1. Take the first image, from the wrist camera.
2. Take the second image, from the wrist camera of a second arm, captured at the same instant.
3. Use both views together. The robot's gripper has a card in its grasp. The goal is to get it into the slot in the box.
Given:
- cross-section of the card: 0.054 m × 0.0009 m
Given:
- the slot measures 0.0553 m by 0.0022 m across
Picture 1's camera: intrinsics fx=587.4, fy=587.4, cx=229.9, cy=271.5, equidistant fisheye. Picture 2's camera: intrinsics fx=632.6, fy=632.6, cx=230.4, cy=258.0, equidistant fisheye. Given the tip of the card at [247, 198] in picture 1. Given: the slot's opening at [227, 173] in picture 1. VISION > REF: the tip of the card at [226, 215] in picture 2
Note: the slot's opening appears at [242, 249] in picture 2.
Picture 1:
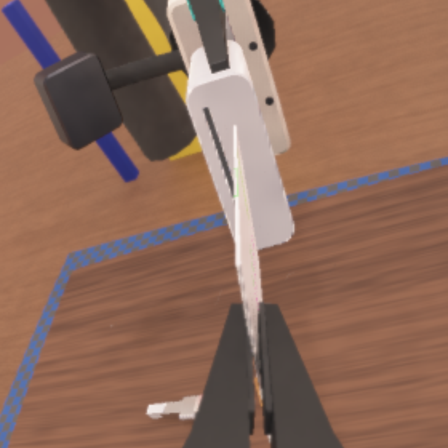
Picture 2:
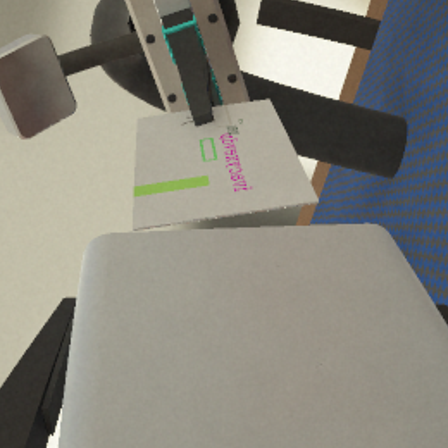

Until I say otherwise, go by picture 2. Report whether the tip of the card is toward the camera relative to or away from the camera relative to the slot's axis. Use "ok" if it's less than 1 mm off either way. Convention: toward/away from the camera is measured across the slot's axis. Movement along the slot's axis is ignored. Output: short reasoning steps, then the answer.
Picture 2: tip at [226, 215], slot at [242, 249]
Picture 1: tip at [247, 198], slot at [227, 173]
Let g be the gap along the axis, d the offset away from picture 2's camera, and s the offset to the right in picture 2
s ≈ -1.9 mm
In picture 2 it looks 10.3 mm out along the axis: 0.53 g - 0.85 d - 0.01 s = 10.3
In picture 1 it looks 6.0 mm across the axis (right is positive): 1.0 d - 0.01 s = 6.0
Solving: g = 29.0 mm, d = 6.0 mm
Answer: away

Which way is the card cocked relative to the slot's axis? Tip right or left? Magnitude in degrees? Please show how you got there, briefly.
Tip at [226, 215]
50 mm back along its center line: [211, 144]
If it were straight, that would be at [210, 149]
The difference has a component of 1.7 px right
At about 2.84 px/mm, that's 1.7 / 2.84 = 0.6 mm
Its back end leans asin(0.6 / 50) = 1° that way, so its tip points left
Answer: left, 1 degree

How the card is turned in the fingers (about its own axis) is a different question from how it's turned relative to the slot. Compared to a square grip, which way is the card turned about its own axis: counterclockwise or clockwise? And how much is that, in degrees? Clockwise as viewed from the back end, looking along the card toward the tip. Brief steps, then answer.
Across its tip, its midline runs from [137, 229] to [314, 202]
Square in the fingers, that would run from [141, 243] to [312, 188]
So it's rolled about 11° counterclockwise
Answer: counterclockwise, 11 degrees

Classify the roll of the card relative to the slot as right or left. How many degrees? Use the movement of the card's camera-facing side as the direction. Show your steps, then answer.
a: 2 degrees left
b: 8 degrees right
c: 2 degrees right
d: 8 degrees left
Across its tip, its midline runs from [137, 229] to [314, 202]
Matched to the slot, that would run from [135, 219] to [314, 213]
So it's rolled about 8° left
Answer: d

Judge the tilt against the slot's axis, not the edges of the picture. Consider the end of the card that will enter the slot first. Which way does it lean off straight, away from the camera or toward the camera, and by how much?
Away from the camera, 2°

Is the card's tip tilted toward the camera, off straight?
No.
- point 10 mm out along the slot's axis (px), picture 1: [228, 183]
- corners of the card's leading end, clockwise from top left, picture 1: [234, 129], [236, 129], [258, 260], [256, 260]
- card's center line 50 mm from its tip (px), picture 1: [251, 277]
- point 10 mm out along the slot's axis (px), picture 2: [236, 229]
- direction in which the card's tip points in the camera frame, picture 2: [0.11, 0.56, -0.82]
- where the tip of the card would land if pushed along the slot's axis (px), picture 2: [239, 271]
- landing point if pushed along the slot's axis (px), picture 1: [242, 167]

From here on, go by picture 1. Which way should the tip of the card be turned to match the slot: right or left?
Left

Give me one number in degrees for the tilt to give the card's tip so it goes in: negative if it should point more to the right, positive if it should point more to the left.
+2°

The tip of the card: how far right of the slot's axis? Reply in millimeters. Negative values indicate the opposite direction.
6.1

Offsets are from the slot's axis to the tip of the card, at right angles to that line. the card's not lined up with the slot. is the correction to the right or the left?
to the left
